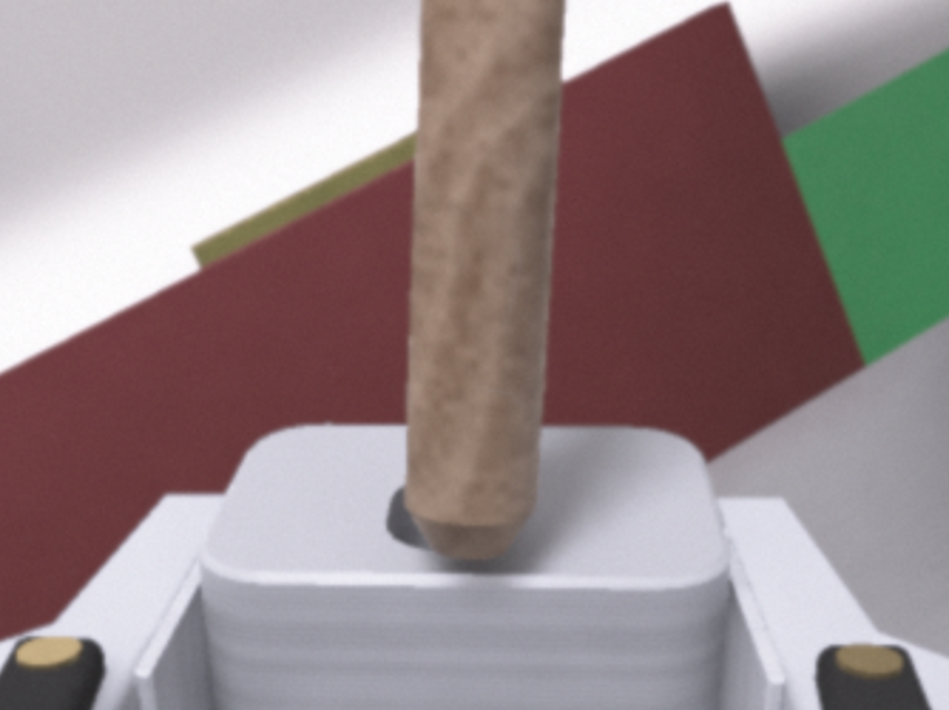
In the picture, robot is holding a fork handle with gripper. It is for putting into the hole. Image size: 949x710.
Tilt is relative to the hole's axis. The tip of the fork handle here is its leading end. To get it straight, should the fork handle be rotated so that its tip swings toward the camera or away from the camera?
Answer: Away from the camera
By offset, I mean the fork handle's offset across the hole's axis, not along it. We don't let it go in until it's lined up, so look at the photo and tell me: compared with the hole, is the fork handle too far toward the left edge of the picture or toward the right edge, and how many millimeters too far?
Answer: Toward the right edge, 1 mm
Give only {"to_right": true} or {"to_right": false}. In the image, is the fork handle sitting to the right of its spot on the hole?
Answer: {"to_right": true}
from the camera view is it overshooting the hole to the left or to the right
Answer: to the right
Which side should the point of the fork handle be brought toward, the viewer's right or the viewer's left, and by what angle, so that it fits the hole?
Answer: The viewer's right, 3°
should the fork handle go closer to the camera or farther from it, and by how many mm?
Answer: farther from the camera, 9 mm
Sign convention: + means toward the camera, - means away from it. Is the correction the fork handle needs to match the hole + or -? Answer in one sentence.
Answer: The correction is -.
